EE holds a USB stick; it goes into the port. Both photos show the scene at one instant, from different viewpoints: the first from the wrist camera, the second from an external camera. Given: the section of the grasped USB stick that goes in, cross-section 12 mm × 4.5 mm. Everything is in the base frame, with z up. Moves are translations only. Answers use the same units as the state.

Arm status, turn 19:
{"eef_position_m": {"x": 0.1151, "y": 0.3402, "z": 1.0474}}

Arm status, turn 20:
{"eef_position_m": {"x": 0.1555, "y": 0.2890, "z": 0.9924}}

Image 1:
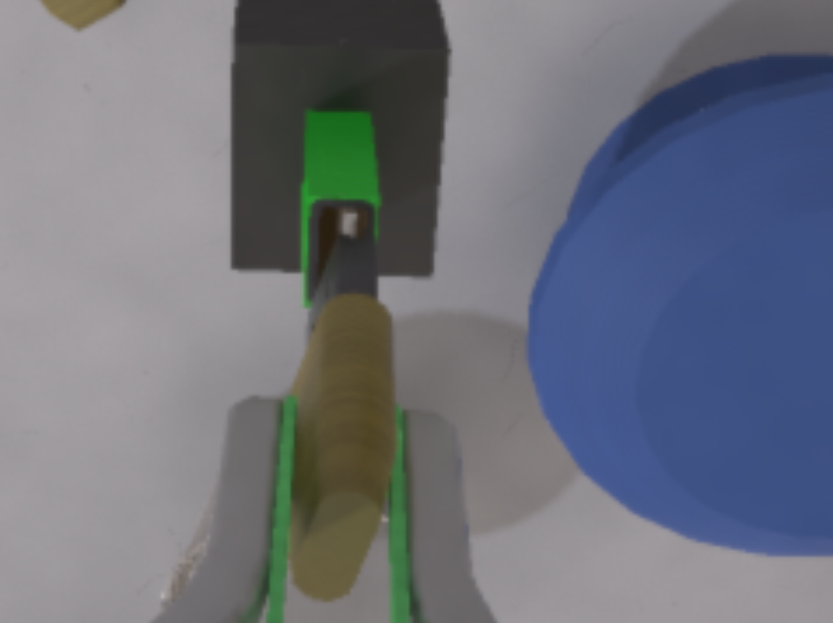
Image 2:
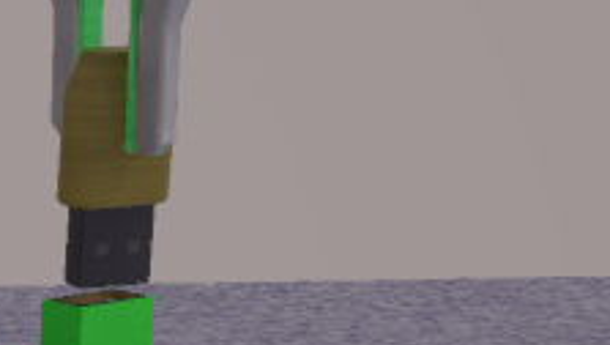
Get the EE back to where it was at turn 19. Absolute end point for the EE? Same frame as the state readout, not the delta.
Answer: {"x": 0.1151, "y": 0.3402, "z": 1.0474}
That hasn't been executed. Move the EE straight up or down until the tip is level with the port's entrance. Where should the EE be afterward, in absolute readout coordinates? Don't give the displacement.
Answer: {"x": 0.1555, "y": 0.2890, "z": 0.9904}
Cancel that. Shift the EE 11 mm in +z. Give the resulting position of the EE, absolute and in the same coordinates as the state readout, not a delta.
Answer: {"x": 0.1555, "y": 0.2890, "z": 1.0034}
